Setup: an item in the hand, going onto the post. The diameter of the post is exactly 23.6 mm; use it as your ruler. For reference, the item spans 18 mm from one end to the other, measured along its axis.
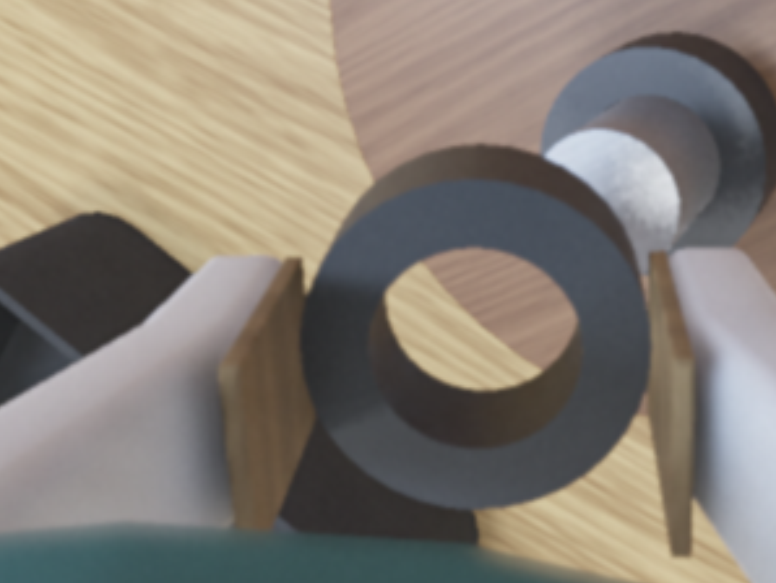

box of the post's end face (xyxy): [530, 130, 678, 280]
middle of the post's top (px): [603, 206]
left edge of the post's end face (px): [530, 200]
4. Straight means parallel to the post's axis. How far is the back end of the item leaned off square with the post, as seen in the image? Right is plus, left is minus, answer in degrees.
19°
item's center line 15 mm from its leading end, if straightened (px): [436, 341]
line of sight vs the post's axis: 22°
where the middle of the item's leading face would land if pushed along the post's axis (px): [590, 206]
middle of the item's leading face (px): [483, 299]
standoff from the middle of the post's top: 45.2 mm
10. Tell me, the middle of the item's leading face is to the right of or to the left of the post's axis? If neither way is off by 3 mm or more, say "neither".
neither
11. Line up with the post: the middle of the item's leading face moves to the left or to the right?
right
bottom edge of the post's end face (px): [602, 280]
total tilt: 19°
